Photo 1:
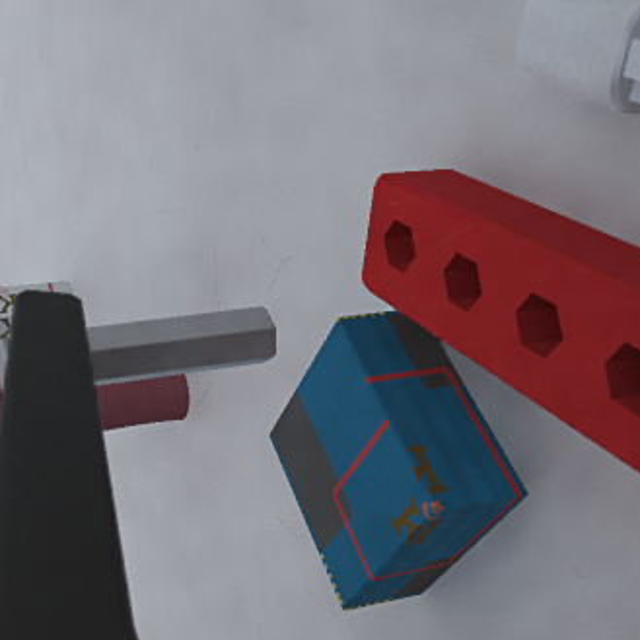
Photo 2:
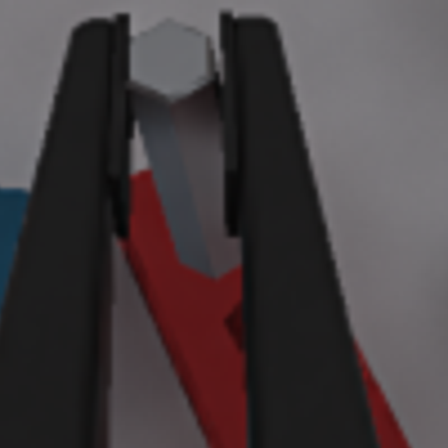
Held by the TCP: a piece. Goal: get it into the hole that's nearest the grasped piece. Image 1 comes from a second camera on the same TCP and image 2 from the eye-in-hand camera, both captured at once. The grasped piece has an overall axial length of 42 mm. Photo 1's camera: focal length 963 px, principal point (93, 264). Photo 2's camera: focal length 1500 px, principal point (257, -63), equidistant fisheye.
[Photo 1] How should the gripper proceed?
Swing the piece's tail end 4 degrees to the near side, pivoting on its tip. Turn it 22 degrees counterclockwise, as seen from its tail end. Shift the piece 4.8 mm toward the top of the picture and 2.0 mm to the near side. Then slide it straight in.

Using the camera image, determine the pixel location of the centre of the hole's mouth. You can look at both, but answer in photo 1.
(462, 282)

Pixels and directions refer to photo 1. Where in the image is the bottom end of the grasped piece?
(266, 334)

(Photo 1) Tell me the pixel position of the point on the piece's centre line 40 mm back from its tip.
(12, 367)

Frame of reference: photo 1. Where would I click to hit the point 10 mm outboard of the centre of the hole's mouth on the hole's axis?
(410, 287)

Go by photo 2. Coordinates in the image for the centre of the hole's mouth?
(259, 324)

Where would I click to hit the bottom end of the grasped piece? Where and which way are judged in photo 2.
(214, 244)

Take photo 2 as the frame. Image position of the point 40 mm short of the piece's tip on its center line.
(170, 67)

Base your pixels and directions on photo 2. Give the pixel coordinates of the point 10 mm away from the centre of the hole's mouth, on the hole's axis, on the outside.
(258, 299)

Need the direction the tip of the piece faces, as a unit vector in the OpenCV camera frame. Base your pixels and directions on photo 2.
[0.08, 0.58, 0.81]

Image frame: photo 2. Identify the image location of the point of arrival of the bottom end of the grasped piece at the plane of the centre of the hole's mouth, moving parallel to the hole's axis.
(226, 340)

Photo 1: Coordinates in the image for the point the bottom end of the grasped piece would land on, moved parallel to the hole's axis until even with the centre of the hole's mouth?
(458, 311)

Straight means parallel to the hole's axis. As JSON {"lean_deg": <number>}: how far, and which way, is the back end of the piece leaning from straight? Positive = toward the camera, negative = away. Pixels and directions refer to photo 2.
{"lean_deg": -2}

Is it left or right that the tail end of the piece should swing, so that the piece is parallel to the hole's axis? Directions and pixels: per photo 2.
right

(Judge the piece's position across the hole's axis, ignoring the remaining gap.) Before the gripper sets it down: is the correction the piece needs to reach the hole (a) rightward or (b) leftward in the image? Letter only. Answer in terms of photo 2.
a

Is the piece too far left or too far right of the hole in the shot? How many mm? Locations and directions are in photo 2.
Left, 4.7 mm
